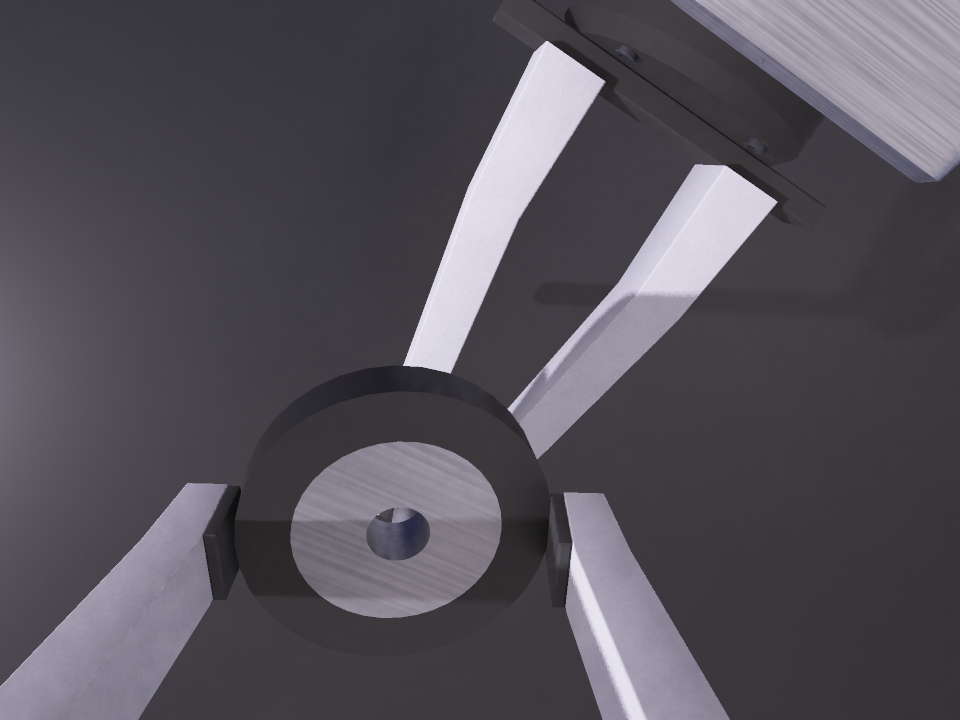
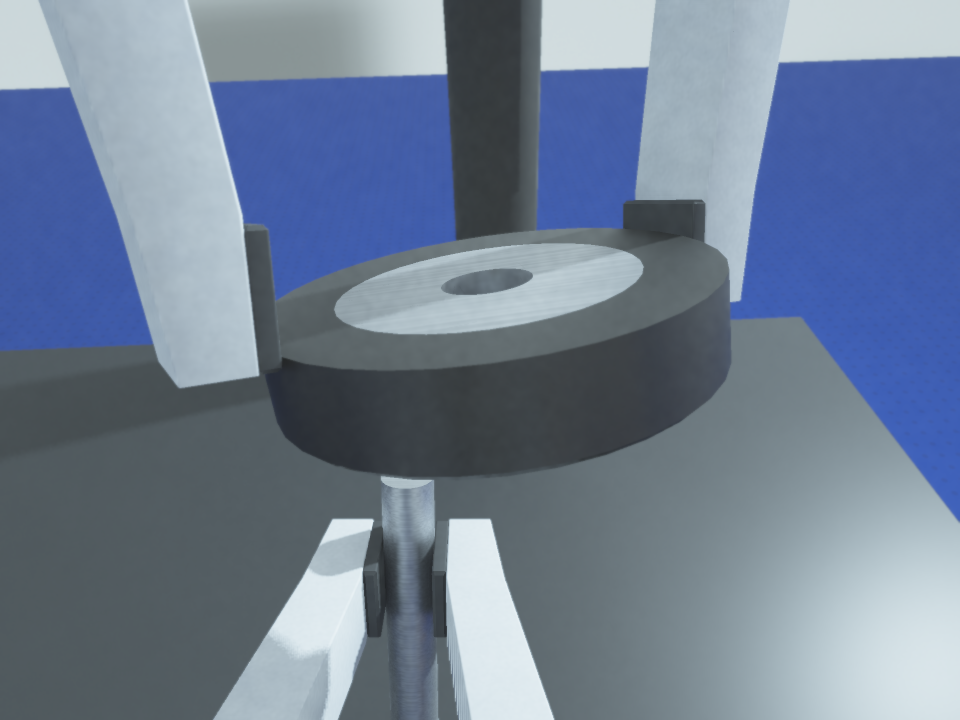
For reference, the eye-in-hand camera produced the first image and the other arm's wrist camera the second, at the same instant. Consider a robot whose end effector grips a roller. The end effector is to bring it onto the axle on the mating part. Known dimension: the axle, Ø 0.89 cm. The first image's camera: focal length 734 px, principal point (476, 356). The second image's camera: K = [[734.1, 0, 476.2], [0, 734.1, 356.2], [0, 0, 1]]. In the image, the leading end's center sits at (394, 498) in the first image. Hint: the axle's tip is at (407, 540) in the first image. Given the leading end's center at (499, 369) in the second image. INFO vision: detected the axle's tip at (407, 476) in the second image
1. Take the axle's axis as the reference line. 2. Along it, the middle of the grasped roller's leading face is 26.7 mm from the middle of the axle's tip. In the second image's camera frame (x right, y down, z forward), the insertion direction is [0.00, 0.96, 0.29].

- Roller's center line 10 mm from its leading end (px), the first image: (397, 529)

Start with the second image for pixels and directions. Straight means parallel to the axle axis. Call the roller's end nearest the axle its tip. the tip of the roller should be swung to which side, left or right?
left

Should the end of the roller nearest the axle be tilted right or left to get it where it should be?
left
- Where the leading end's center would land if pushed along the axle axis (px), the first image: (406, 432)
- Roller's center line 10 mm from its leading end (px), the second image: (488, 292)

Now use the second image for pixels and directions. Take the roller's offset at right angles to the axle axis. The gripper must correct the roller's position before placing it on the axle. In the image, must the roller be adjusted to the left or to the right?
To the left

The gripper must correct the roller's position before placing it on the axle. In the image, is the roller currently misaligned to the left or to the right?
To the right
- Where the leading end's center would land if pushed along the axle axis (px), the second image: (497, 556)
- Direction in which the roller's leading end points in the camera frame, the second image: [0.14, 0.93, 0.35]

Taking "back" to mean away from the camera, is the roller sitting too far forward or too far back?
too far forward

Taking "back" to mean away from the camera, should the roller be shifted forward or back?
back
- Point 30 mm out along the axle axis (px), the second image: (402, 301)
